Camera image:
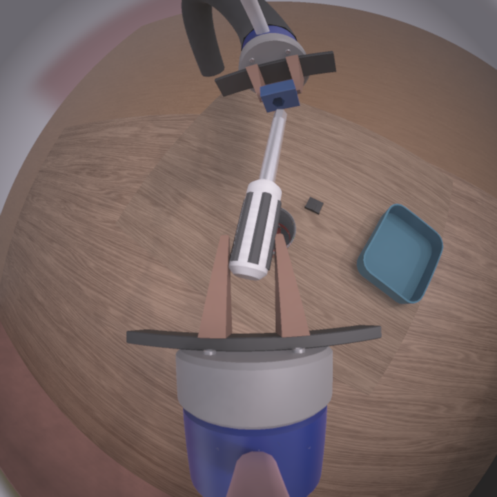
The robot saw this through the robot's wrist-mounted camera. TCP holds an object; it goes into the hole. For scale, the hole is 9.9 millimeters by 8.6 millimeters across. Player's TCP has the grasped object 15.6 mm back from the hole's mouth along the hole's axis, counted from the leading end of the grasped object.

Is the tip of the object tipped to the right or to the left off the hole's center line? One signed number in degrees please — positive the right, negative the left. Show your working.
Tip at [280, 113]
50 mm back along its center line: [269, 165]
If it were straight, that would be at [287, 162]
The difference has a component of 18.0 px to the left
At about 1.76 px/mm, that's 18.0 / 1.76 = 10.2 mm
Its rear end leans asin(10.2 / 50) = 12° that way, so its tip points to the right
Answer: 12
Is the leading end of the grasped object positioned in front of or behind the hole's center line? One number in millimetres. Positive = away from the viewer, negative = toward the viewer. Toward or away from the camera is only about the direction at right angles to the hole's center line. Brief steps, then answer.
Tip at [280, 113], hole at [278, 102]
Gap along the axis ≈ 15.6 mm
Pushed straight in, it lands at [278, 102]
Its miss has a component of 0.2 px away from the viewer
Scale that way ≈ 1.07 px/mm
Offset = 0.2 / 1.07 = 0.2 mm
Answer: 0.2
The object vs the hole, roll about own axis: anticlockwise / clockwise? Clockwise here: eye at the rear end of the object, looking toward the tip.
Clockwise
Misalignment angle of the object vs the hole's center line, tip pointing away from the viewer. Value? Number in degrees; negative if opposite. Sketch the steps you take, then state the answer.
If it were straight, the object would be seen about 35° from end-on
It's seen about 38° from end-on
Its rear end leans 38 - 35 = 3° away from the viewer, so its tip points toward the viewer
Answer: -3
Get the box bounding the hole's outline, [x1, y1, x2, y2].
[272, 97, 284, 107]
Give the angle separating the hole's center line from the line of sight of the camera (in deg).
32
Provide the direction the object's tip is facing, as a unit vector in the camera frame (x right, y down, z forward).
[0.20, -0.94, 0.28]
